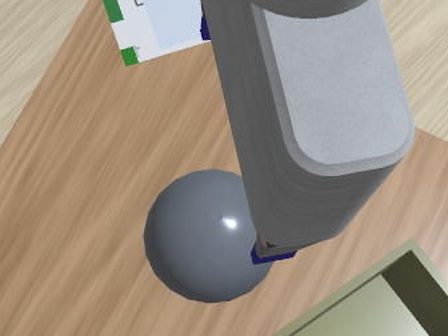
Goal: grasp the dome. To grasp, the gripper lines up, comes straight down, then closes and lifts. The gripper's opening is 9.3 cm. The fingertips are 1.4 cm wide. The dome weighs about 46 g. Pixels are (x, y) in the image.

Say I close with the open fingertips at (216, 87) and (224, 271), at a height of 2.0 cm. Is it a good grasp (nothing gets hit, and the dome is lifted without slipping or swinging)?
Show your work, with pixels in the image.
Way in: a finger hits the dome at (213, 270).
Answer: No.
